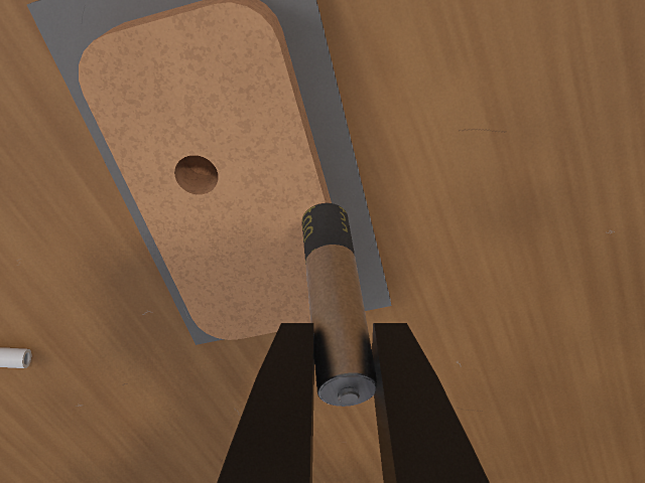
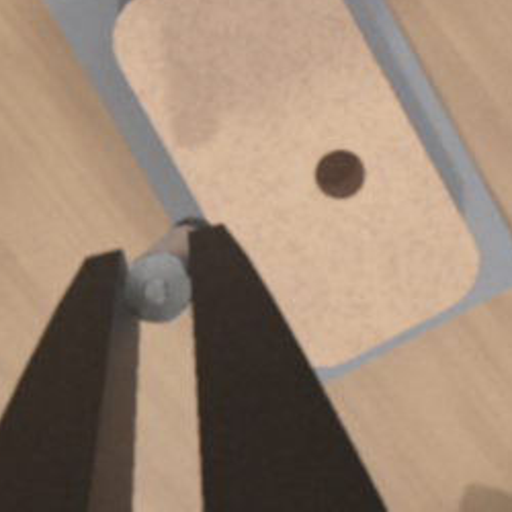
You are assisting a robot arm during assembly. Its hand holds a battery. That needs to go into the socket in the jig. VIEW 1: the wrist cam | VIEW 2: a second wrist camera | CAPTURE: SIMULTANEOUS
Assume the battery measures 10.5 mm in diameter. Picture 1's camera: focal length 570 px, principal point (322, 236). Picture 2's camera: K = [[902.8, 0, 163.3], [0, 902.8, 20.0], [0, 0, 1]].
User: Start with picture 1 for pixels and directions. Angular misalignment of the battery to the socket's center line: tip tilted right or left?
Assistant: Left
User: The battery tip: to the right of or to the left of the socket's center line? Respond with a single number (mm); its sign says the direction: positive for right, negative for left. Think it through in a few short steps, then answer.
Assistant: Tip at (324, 219), socket at (196, 175)
Gap along the axis ≈ 22.2 mm
Pushed straight in, it lands at (324, 177)
Its miss has a component of 125.6 px right
Scale that way ≈ 3.89 px/mm
Offset = 125.6 / 3.89 = 32.3 mm
Final answer: 32.3
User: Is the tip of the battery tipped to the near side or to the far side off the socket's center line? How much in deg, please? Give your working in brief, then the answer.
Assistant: Tip at (324, 219)
30 mm back along its center line: (339, 326)
If it were straight, that would be at (325, 301)
The difference has a component of 24.4 px to the far side
At about 4.33 px/mm, that's 24.4 / 4.33 = 5.6 mm
Its tail end leans asin(5.6 / 30) = 11° that way, so its tip points to the near side
Final answer: Near side, 11 degrees
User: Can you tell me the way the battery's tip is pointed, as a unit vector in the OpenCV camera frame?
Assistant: [-0.09, -0.69, 0.72]
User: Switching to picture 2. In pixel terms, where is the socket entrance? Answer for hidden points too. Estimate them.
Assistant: (340, 174)
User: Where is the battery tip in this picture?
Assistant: (194, 243)
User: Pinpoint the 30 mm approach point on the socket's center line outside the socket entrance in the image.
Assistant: (368, 217)
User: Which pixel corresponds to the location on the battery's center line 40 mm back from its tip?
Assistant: (161, 283)
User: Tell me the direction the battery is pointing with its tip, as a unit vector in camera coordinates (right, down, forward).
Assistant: [0.16, 0.09, 0.98]
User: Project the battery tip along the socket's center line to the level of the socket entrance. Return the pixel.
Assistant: (193, 209)
